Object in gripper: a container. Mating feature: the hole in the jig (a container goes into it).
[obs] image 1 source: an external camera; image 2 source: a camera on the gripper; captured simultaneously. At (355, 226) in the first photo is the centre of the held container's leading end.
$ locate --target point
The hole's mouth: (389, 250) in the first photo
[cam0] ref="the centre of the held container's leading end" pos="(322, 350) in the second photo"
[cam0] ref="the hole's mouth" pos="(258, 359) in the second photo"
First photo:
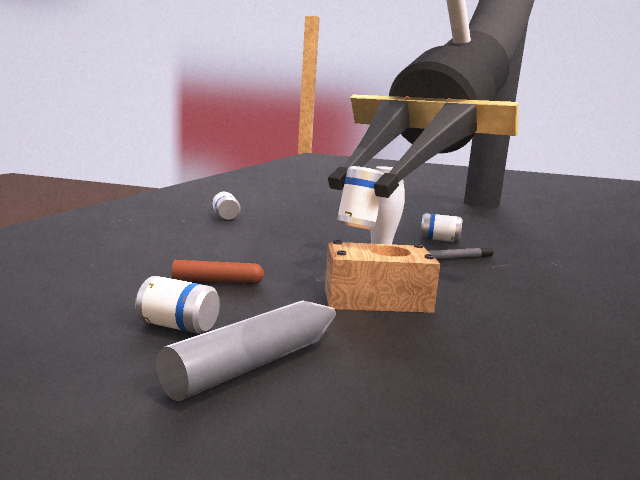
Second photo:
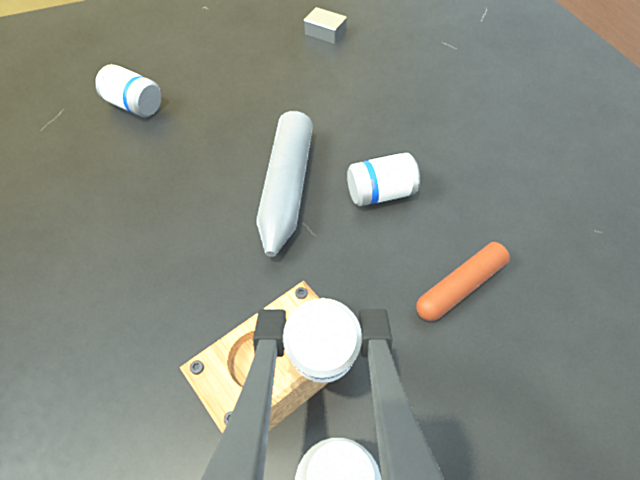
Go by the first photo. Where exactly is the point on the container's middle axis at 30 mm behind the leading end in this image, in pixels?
(364, 181)
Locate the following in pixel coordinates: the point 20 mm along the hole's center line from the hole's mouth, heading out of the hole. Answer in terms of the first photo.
(393, 219)
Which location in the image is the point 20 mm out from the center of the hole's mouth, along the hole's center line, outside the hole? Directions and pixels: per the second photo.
(252, 341)
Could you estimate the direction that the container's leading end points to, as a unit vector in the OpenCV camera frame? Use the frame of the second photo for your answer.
[0.00, 0.33, 0.94]
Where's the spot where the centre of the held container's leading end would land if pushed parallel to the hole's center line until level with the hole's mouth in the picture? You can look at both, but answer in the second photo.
(322, 359)
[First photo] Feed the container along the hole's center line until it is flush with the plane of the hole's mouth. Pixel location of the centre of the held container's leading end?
(353, 242)
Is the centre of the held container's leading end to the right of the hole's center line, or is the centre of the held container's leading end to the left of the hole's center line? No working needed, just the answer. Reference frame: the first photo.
Left
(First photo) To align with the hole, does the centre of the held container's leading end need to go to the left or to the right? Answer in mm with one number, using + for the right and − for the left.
23.3
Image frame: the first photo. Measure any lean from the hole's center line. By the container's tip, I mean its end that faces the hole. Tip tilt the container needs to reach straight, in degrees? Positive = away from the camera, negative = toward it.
+11.5°
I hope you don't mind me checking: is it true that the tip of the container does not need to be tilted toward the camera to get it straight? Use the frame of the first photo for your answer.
Yes
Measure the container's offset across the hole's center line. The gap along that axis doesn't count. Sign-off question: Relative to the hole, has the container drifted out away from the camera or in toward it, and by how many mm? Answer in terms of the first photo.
Out away from the camera, 12.6 mm
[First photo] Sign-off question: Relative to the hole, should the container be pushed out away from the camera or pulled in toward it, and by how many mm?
In toward the camera, 12.6 mm
